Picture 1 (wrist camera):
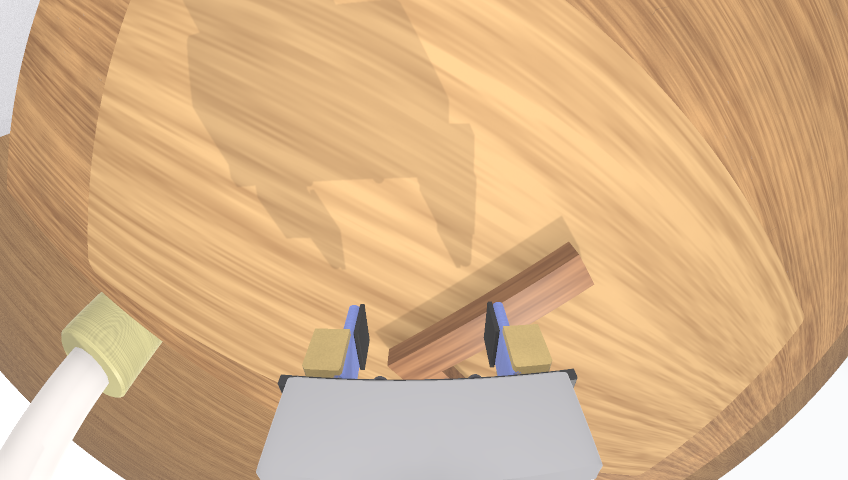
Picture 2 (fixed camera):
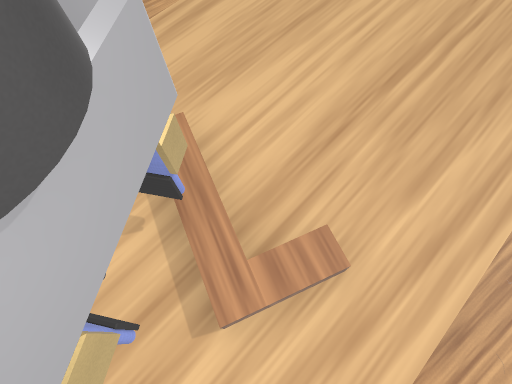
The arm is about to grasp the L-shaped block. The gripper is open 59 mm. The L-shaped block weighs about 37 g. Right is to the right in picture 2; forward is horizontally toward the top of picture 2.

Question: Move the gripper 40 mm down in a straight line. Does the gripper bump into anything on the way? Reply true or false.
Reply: true
